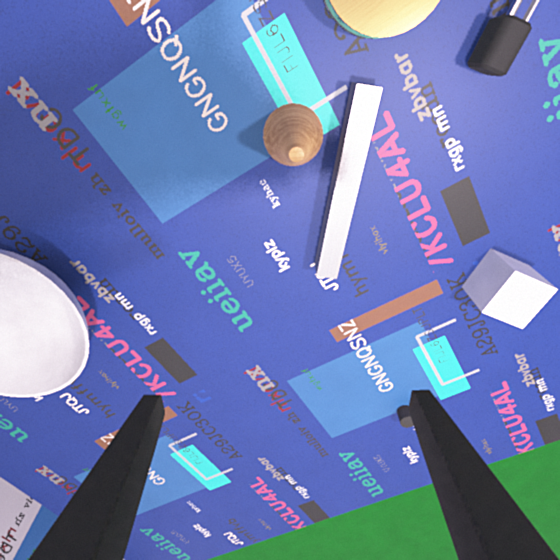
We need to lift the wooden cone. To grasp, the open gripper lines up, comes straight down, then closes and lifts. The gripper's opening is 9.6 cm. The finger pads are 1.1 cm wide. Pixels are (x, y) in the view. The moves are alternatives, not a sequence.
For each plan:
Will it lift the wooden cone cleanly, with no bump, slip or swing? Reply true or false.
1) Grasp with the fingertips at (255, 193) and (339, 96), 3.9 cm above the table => true
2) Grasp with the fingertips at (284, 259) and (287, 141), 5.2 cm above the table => false
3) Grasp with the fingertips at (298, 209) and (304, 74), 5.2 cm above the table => true
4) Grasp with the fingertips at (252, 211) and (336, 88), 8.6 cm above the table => false
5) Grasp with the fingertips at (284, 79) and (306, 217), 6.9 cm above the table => true
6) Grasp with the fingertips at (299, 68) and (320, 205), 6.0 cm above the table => false
